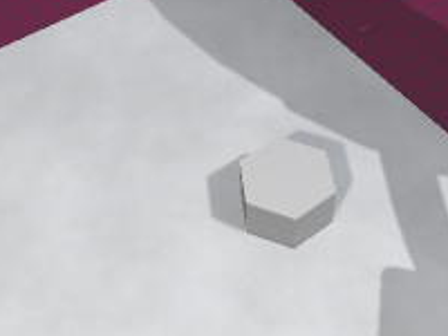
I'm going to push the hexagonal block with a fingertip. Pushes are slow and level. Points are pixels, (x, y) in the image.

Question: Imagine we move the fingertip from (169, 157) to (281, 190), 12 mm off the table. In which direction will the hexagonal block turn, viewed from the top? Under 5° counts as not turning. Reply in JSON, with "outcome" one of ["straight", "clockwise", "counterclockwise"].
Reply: {"outcome": "straight"}
